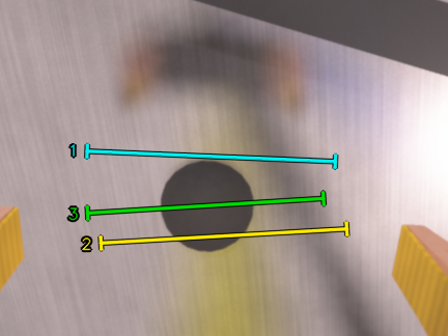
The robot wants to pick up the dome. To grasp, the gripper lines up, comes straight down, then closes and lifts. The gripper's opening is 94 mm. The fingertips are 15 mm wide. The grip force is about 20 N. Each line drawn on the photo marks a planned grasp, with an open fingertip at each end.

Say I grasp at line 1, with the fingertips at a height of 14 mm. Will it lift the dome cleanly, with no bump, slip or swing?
No.
